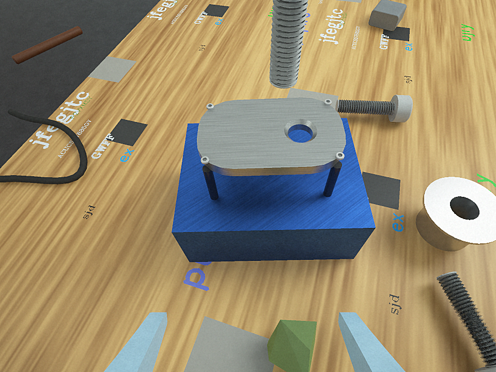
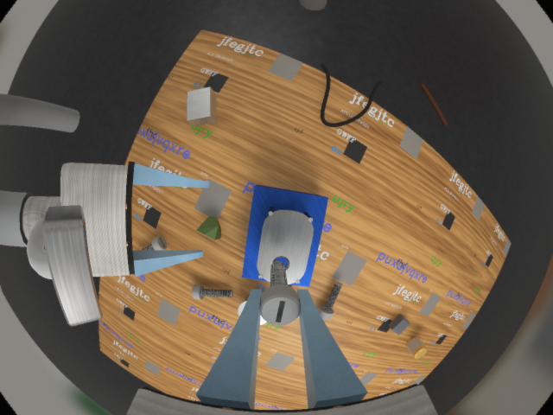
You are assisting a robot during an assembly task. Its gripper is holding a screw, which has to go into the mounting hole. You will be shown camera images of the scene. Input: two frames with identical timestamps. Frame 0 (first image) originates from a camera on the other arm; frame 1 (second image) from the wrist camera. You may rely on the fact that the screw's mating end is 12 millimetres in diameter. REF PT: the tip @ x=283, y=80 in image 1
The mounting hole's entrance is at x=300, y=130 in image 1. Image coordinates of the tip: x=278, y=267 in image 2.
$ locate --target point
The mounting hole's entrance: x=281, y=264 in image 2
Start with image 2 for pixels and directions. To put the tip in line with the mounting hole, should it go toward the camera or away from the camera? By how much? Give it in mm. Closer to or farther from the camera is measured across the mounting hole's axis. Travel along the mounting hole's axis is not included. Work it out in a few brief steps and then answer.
Image 2: tip at x=278, y=267, mounting hole at x=281, y=264
Image 1: tip at x=283, y=80, mounting hole at x=300, y=130
Let g be the gap along the axis, d the offset away from image 2's camera, and s the offset to the right in image 2
s ≈ -2.9 mm
In image 2 it looks 2.4 mm out along the axis: 0.39 g + 0.92 d + 0.02 s = 2.4
In image 1 it looks 19.5 mm out along the axis: 0.7 g + 0.28 d + 0.66 s = 19.5
Solving: g = 35.6 mm, d = -12.4 mm
Final answer: away, 12.4 mm
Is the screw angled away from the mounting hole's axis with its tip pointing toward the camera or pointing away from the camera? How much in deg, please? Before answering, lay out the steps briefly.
Tip at x=278, y=267
50 mm back along its center line: x=279, y=301
If it were straight, that would be at x=278, y=299
The difference has a component of 2.1 px away from the camera
At about 1.37 px/mm, that's 2.1 / 1.37 = 1.5 mm
Its back end leans asin(1.5 / 50) = 2° that way, so its tip points toward the camera
Final answer: toward, 2°
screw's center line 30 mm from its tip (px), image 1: x=290, y=3
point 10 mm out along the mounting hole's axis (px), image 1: x=302, y=116
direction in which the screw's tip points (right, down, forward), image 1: [0.02, 0.57, 0.82]
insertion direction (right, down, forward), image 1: [0.04, 0.55, 0.83]
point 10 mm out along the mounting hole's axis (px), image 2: x=281, y=268
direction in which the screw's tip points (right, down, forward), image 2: [-0.01, -0.15, 0.99]
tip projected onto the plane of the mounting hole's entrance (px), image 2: x=277, y=252
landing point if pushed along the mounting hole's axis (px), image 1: x=279, y=138
